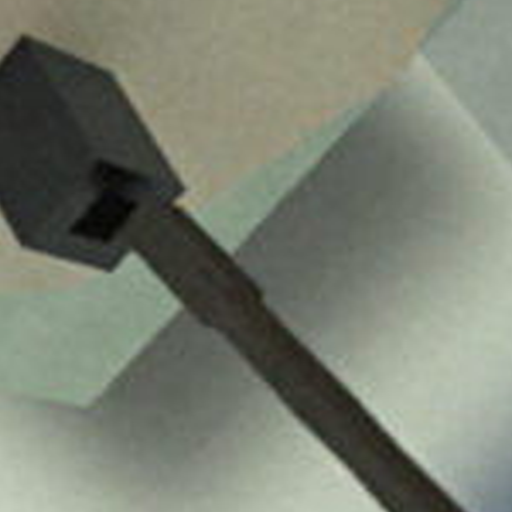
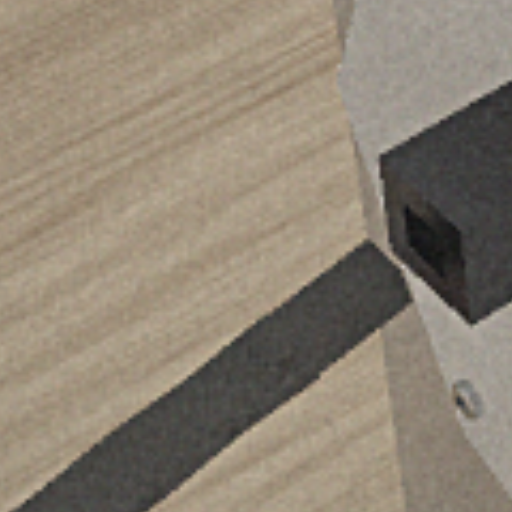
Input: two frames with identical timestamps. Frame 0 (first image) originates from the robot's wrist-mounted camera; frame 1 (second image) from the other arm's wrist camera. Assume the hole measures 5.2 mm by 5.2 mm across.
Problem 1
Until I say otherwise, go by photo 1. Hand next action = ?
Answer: Tilt the gripped piece's rear end 9 degrees left and 5 degrees away from the camera, pivoting on its tip. Move the gripped piece 3.2 mm left. Then guide it straight in.
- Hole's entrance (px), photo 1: (105, 218)
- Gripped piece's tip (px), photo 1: (150, 220)
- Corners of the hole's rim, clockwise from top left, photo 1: (102, 190), (144, 204), (108, 244), (66, 232)
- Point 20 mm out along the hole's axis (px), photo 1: (207, 385)
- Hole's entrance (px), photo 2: (424, 242)
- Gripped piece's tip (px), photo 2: (391, 269)
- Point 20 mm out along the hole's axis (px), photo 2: (217, 364)
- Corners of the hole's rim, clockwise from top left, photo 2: (402, 202), (441, 237), (446, 281), (408, 246)
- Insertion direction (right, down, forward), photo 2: [0.77, -0.50, 0.40]
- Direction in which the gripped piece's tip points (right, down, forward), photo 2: [0.75, -0.61, 0.26]
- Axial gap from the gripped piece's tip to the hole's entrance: 2.5 mm
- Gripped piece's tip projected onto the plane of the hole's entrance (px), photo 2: (415, 255)
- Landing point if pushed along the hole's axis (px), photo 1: (138, 200)
